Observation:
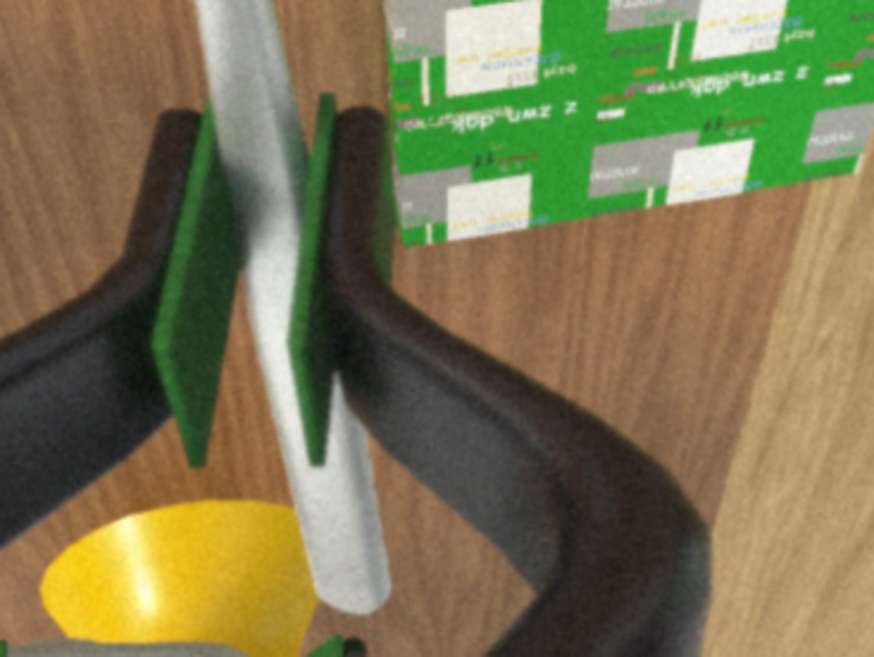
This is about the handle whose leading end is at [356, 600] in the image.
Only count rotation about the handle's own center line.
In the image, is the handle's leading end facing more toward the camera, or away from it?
Away

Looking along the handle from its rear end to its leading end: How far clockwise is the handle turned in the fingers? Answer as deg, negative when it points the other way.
9

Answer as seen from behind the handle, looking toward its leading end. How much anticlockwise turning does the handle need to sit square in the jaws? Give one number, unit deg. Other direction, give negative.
9
